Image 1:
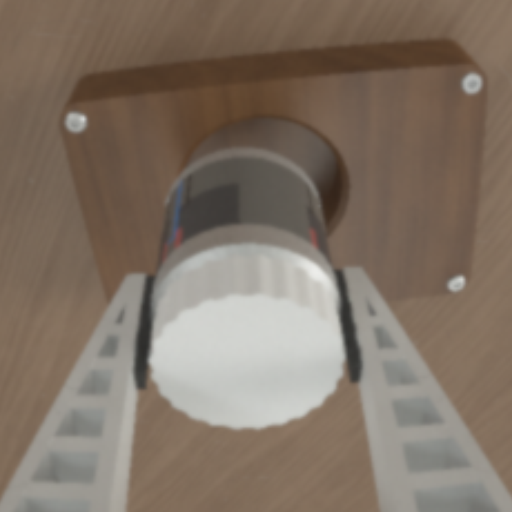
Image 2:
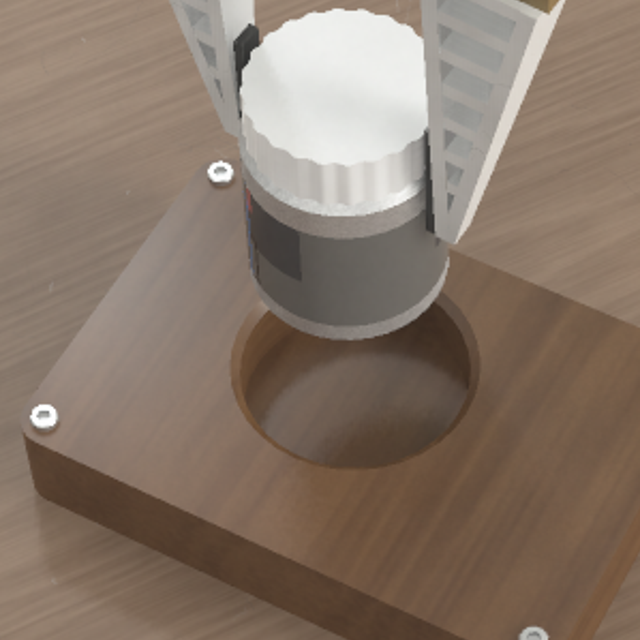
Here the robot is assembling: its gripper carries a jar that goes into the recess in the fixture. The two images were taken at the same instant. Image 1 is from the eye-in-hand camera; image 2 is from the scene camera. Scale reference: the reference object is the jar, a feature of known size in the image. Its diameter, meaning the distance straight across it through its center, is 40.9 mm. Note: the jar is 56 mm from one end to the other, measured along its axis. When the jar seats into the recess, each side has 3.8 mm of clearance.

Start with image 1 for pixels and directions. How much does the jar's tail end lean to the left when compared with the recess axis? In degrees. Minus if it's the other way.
0
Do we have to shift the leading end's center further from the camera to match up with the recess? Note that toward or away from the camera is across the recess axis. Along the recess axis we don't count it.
yes
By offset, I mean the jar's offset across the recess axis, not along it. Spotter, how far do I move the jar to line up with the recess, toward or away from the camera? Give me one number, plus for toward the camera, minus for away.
-8 mm
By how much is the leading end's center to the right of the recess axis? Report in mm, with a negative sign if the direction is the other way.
-6
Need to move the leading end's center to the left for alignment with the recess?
no
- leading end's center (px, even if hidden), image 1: (242,212)
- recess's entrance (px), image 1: (262,194)
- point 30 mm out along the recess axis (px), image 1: (267,255)
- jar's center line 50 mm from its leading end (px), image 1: (246,345)
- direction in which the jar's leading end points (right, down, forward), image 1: [-0.03, -0.53, 0.85]
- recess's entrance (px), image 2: (355,364)
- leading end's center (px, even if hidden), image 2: (349,264)
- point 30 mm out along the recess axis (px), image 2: (352,279)
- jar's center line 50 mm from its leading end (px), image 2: (343,107)
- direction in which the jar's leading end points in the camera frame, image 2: [0.00, 0.59, 0.81]
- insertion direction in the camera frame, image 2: [0.00, 0.59, 0.81]
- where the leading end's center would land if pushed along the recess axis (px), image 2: (351,325)
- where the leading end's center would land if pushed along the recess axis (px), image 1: (241,172)
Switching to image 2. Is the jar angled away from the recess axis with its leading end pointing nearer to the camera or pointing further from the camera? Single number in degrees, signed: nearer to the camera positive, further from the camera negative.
0
